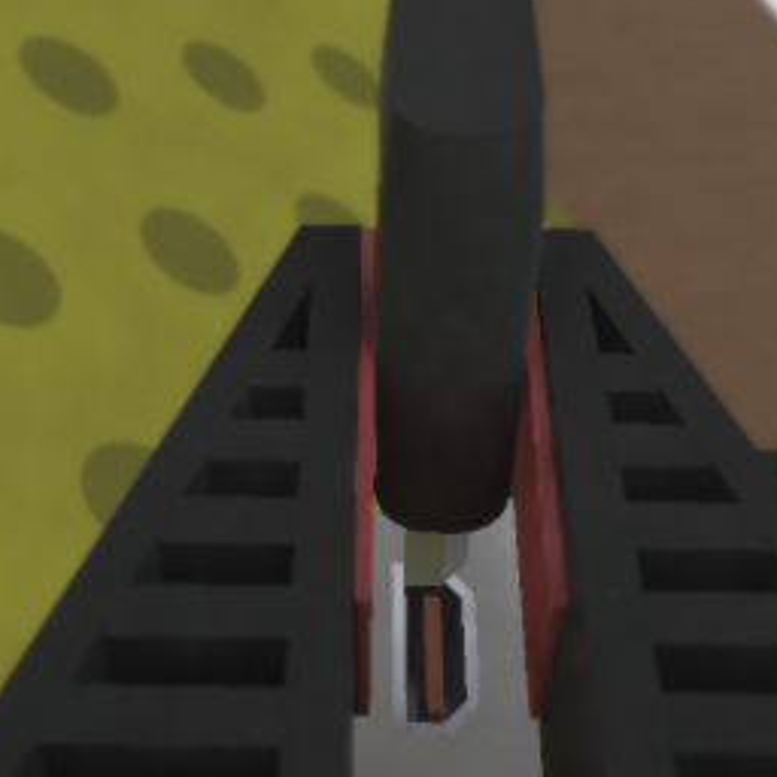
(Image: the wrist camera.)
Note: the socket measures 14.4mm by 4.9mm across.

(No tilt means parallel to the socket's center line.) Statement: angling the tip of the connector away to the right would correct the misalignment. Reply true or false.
false
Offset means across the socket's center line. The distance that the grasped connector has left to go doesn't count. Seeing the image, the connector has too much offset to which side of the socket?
The left
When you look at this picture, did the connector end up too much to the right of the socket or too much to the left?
left
